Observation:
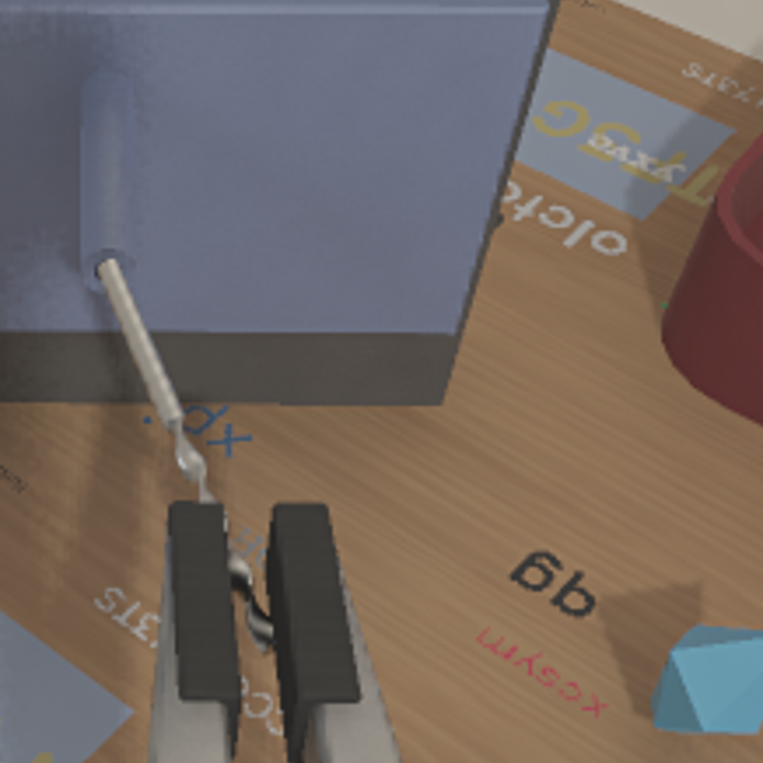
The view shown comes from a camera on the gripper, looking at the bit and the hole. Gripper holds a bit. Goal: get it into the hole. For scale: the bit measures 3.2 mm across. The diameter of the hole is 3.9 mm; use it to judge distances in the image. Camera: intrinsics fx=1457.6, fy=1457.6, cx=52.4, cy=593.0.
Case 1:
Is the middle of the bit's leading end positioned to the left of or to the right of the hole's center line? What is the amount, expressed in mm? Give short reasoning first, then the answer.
Leading end at (107, 266), hole at (108, 271)
Gap along the axis ≈ 2.2 mm
Pushed straight in, it lands at (107, 254)
Its miss has a component of 1.0 px to the left
Scale that way ≈ 7.47 px/mm
Offset = 1.0 / 7.47 = 0.1 mm
=> 0.1 mm left
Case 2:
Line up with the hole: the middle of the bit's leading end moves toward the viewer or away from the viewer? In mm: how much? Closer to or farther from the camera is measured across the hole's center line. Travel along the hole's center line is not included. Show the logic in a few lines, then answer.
Leading end at (107, 266), hole at (108, 271)
Gap along the axis ≈ 2.2 mm
Pushed straight in, it lands at (107, 254)
Its miss has a component of 16.5 px toward the viewer
Scale that way ≈ 5.82 px/mm
Offset = 16.5 / 5.82 = 2.8 mm
=> 2.8 mm away
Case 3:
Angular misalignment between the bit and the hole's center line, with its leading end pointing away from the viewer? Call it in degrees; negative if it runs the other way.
-11
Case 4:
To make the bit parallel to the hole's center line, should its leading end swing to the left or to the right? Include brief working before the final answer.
Leading end at (107, 266)
50 mm back along its center line: (243, 586)
If it were straight, that would be at (108, 564)
The difference has a component of 138.5 px to the right
At about 8.74 px/mm, that's 138.5 / 8.74 = 15.8 mm
Its rear end leans asin(15.8 / 50) = 18° that way, so its leading end points to the left
=> Right
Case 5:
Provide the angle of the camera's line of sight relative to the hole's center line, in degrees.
41
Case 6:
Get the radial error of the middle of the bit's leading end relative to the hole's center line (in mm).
2.8
